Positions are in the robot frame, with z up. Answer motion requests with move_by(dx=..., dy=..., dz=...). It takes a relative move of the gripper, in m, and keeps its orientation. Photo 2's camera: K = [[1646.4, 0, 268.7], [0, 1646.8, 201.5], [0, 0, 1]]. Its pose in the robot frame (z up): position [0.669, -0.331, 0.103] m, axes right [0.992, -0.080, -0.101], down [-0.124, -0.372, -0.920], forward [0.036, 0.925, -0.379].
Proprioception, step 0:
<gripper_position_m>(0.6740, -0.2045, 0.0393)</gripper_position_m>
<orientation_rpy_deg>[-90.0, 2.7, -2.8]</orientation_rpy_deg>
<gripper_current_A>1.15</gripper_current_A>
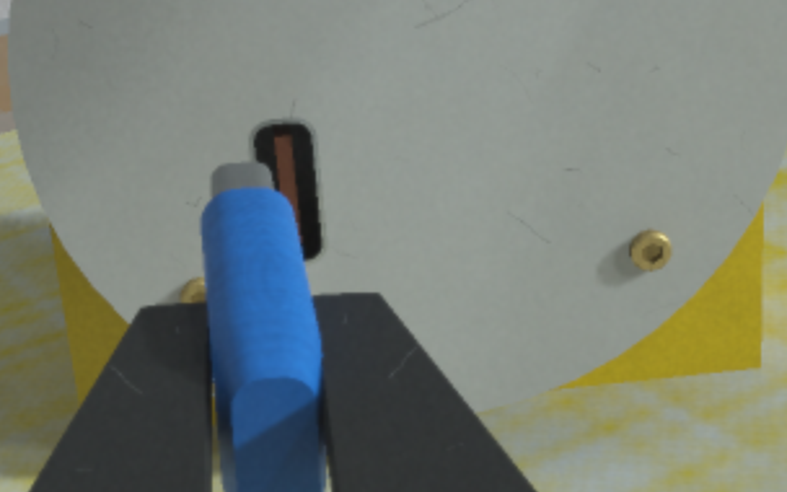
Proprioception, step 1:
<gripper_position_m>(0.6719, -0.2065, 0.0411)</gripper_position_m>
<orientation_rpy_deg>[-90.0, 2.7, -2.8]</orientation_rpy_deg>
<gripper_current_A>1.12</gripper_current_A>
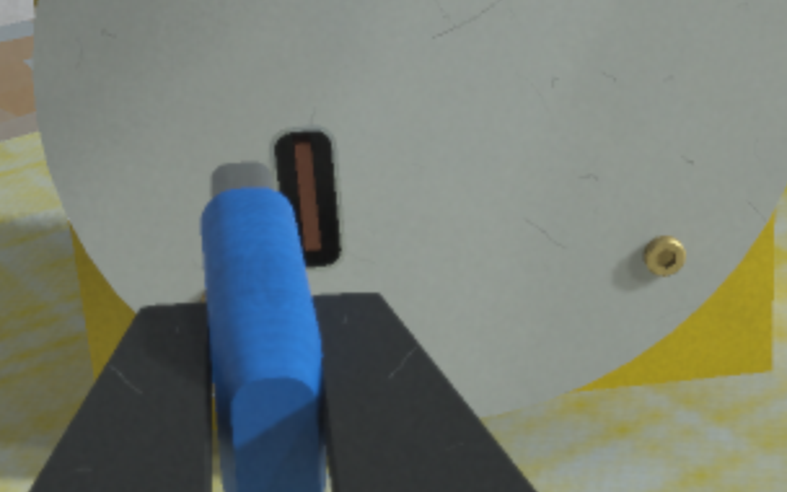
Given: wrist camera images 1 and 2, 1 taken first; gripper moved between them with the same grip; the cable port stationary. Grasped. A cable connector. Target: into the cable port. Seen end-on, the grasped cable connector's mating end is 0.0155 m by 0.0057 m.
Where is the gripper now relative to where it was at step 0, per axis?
(-0.0021, -0.0020, 0.0018)
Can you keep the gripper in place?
move_by(dx=0.0000, dy=0.0000, dz=0.0000)
